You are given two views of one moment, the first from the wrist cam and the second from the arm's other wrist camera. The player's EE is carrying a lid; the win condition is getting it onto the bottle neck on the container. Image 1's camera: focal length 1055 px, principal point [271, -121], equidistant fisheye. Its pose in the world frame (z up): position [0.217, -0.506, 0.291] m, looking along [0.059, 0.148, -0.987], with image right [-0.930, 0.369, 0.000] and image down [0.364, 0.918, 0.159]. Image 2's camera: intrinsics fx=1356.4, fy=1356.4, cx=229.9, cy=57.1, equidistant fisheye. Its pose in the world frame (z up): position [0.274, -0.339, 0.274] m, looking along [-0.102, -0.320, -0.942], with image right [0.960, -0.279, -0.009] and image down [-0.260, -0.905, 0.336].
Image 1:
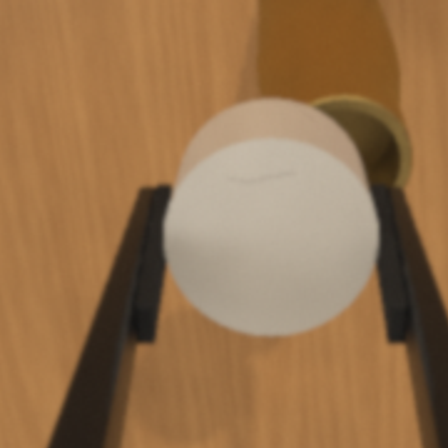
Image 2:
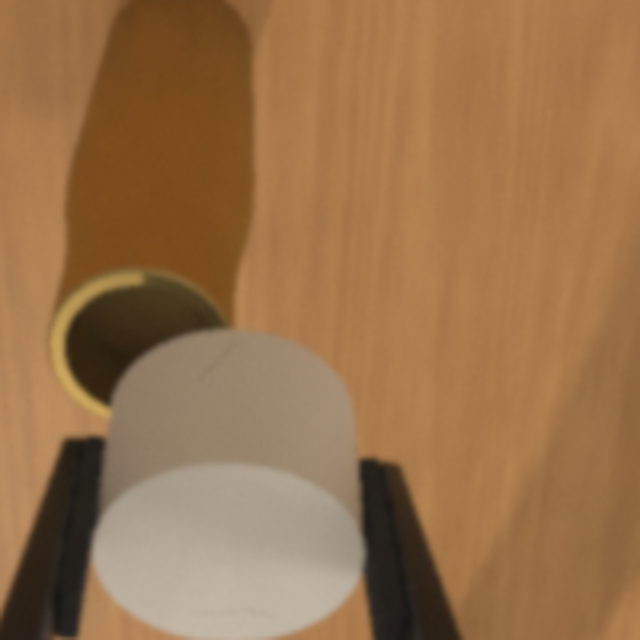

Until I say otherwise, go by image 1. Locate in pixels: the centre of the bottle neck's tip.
[342, 163]
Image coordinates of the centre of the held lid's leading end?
[271, 188]
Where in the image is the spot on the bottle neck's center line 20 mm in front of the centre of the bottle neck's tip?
[350, 215]
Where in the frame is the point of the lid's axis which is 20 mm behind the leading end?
[271, 232]
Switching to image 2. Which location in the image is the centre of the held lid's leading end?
[231, 422]
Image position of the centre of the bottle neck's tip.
[140, 352]
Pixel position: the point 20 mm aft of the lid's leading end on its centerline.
[228, 537]
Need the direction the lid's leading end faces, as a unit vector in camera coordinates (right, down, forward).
[0.02, -0.45, 0.89]
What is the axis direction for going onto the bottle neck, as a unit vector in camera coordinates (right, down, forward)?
[0.01, -0.34, 0.94]
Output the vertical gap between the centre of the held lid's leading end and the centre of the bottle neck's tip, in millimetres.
12.8 mm
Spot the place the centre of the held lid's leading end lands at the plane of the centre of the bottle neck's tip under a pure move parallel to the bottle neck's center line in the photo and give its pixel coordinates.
[232, 368]
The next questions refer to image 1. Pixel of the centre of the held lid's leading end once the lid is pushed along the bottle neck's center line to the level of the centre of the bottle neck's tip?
[271, 157]
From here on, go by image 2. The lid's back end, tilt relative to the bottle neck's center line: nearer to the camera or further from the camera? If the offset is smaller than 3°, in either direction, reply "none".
further
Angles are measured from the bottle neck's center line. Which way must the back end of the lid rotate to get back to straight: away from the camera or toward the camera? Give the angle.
Toward the camera, 7.2°
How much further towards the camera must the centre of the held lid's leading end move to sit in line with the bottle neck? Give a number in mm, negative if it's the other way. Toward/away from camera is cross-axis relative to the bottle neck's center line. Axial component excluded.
1.6
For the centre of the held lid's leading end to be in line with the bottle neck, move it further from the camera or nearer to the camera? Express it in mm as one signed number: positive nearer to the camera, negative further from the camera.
1.6
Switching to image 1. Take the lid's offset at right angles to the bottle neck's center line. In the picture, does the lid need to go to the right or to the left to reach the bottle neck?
It needs to go to the right.
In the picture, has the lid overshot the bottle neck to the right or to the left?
It has overshot to the left.
